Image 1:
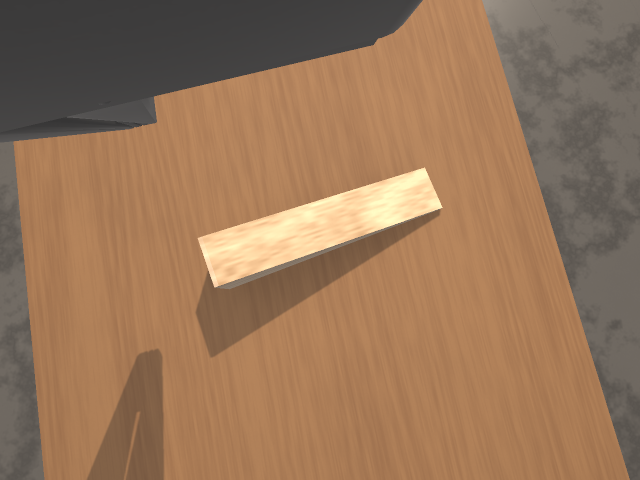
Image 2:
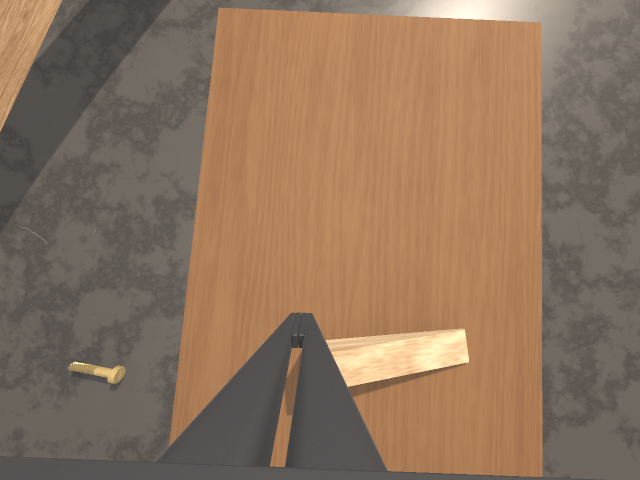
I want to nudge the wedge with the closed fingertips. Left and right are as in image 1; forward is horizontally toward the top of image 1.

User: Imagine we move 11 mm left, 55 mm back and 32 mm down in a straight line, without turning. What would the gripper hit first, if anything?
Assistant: Nothing
